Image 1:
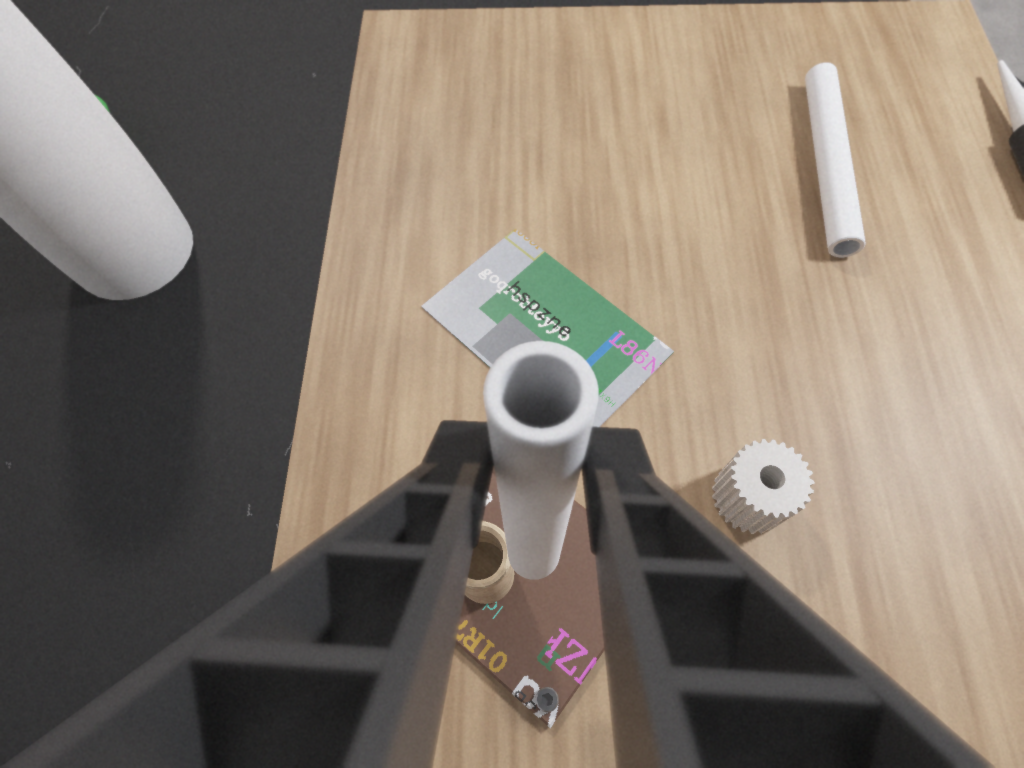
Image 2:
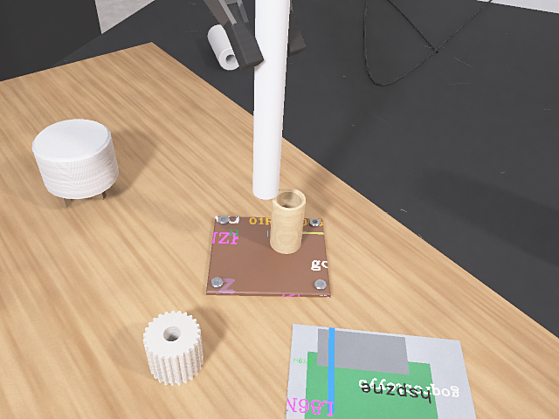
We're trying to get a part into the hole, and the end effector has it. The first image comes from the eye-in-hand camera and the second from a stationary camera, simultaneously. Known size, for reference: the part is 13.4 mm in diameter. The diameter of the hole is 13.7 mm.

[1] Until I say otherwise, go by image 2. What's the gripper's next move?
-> Move the part 12.7 mm to the right and 8.7 mm away from the viewer. Then push it straight in.
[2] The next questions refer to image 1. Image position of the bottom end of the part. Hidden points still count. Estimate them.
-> (533,552)
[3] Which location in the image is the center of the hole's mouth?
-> (478,553)
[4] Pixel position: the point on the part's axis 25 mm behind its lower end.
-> (534,531)
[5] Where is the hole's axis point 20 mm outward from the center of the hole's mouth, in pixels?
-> (472,538)
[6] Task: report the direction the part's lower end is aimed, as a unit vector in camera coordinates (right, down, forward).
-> [0.02, 0.43, 0.90]
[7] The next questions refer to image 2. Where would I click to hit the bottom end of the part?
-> (265,191)
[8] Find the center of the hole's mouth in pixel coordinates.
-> (289,198)
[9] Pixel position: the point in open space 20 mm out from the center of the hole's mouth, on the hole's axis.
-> (291,169)
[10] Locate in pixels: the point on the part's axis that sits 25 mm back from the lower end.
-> (267,151)
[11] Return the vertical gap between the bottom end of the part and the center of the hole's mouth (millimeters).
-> 11.6
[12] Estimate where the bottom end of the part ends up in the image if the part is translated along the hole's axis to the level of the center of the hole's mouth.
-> (265,207)
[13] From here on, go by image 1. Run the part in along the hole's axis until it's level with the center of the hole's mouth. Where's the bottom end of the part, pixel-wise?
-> (533,560)
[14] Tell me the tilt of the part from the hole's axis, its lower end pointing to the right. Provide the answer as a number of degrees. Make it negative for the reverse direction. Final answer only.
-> 0
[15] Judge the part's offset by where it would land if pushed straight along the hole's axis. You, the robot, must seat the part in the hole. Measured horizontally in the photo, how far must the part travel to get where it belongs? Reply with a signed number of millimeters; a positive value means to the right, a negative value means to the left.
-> -15.3 mm
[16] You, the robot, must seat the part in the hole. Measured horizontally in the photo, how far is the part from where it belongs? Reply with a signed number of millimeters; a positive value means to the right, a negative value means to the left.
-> +15.3 mm
